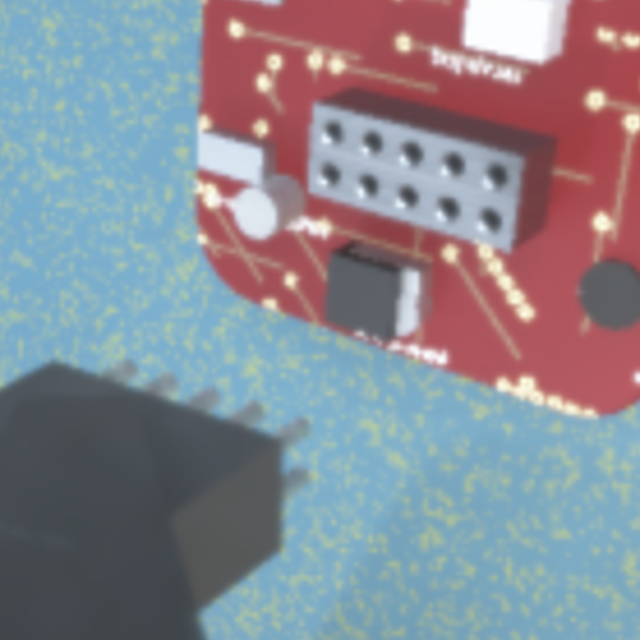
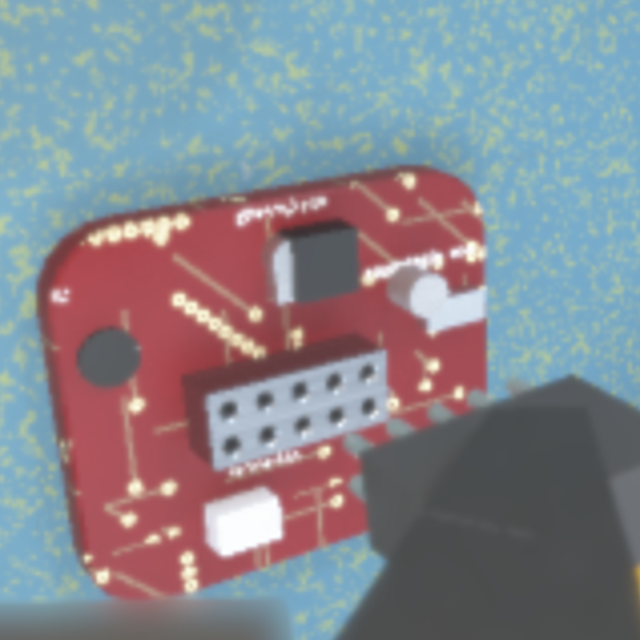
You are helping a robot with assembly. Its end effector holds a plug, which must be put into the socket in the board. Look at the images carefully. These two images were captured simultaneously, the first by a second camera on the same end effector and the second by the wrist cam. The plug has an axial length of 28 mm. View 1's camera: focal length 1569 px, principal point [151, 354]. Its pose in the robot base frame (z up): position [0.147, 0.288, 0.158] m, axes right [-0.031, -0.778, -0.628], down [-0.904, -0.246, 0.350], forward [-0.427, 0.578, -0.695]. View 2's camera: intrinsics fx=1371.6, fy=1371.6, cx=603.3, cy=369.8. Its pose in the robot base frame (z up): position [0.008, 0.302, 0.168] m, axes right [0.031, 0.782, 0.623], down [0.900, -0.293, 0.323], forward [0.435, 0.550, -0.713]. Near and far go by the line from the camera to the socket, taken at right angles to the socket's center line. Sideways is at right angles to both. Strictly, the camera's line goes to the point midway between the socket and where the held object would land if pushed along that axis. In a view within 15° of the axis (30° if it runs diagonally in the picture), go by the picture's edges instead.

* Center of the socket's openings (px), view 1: [409, 175]
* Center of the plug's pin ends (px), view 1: [212, 420]
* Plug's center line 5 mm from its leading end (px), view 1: [180, 440]
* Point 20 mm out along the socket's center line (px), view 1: [306, 229]
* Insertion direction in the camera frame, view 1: [0.63, -0.35, 0.70]
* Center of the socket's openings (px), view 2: [302, 408]
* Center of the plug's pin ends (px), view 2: [436, 432]
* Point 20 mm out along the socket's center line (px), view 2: [378, 464]
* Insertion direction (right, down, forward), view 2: [-0.62, -0.32, 0.71]
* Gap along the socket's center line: 38.9 mm
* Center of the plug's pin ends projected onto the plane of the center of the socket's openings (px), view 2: [275, 325]
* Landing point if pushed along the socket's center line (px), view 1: [421, 288]
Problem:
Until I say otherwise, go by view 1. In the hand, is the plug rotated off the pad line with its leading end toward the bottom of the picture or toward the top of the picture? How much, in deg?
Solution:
0°
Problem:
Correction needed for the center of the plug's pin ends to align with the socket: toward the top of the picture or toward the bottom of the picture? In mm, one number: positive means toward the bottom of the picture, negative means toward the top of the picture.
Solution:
-11.5
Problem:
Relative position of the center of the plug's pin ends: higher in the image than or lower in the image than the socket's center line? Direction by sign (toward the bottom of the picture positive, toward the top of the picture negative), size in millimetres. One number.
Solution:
11.5
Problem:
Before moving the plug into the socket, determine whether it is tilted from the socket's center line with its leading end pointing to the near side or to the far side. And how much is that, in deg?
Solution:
0°
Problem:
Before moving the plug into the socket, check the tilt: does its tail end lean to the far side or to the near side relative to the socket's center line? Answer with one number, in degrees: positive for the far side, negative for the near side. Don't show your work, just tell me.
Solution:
0
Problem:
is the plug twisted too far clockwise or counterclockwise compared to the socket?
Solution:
counterclockwise
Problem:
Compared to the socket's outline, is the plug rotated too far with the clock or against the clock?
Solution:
against
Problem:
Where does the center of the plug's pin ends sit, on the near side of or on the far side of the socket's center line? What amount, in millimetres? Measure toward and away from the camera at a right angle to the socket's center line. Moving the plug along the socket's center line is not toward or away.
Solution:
6.2 mm to the far side
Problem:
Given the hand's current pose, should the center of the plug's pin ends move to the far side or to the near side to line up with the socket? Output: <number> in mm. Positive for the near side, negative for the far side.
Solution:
6.2
